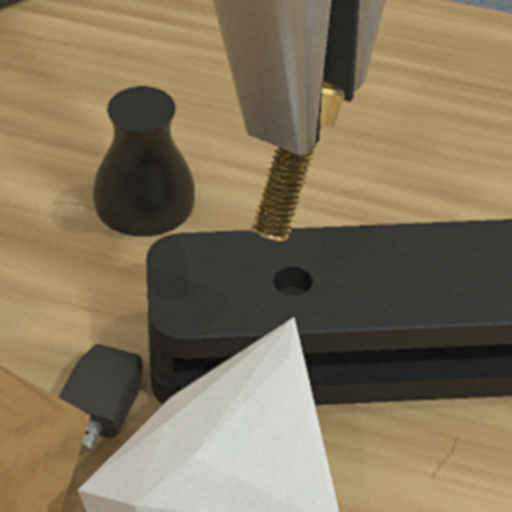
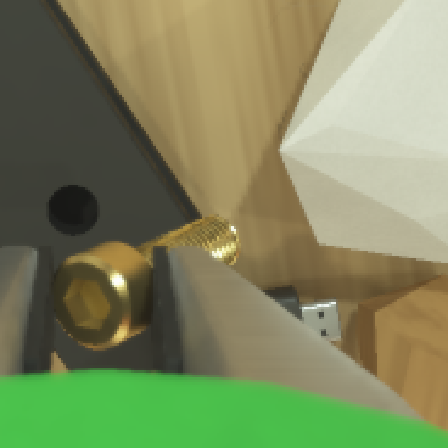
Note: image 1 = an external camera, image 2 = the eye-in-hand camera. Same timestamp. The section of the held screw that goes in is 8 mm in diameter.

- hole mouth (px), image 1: (292, 281)
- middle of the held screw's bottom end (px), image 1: (268, 234)
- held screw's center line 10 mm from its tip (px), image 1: (283, 187)
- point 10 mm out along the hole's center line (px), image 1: (294, 248)
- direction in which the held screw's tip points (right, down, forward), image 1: [-0.28, 0.94, 0.19]
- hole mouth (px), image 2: (73, 210)
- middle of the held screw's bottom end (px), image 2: (217, 241)
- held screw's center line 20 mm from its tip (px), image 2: (140, 278)
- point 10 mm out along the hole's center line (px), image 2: (71, 227)
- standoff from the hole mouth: 35.1 mm
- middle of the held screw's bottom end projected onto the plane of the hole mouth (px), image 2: (201, 181)
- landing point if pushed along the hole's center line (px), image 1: (265, 353)
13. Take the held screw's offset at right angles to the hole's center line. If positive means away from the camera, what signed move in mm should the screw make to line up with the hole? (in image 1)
+21.2 mm
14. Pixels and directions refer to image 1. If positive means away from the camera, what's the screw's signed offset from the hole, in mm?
-21.2 mm
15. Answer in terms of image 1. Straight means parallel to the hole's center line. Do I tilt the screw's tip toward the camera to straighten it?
No.
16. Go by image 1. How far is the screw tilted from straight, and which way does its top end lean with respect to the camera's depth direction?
32 degrees, top end away from the camera
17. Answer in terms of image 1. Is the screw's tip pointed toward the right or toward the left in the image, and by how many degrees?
Toward the left, 15°
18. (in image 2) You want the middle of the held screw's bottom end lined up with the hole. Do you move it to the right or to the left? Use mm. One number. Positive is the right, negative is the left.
-21.3
